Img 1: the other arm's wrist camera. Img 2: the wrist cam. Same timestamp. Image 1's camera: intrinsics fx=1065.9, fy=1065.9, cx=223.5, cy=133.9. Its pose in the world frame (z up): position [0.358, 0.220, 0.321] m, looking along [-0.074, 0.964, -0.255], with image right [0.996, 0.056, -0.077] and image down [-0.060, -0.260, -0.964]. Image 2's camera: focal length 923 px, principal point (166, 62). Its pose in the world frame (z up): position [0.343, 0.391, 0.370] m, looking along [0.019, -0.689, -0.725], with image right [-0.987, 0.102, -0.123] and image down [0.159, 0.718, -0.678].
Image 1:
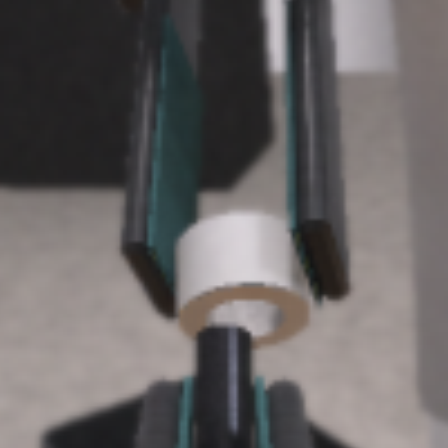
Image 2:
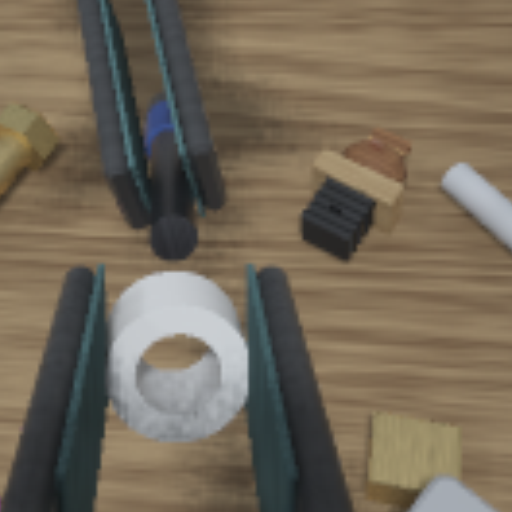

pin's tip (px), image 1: (224, 338)
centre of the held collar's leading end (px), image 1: (245, 319)
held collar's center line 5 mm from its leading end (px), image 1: (242, 283)
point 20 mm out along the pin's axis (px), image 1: (224, 190)
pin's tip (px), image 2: (173, 238)
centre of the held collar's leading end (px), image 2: (172, 334)
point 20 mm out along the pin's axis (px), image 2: (176, 308)
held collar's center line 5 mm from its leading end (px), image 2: (175, 353)
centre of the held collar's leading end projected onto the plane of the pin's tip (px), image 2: (171, 307)
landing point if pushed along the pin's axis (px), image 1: (245, 375)
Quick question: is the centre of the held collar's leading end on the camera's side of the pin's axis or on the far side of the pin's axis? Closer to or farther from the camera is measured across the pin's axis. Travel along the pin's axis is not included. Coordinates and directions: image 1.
far side
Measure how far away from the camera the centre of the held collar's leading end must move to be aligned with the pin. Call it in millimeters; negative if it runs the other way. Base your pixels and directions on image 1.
-9.0
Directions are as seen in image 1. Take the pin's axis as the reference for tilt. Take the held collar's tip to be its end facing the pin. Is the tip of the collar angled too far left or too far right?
Too far right
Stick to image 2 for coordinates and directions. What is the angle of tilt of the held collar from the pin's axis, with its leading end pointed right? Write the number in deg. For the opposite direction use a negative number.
-3
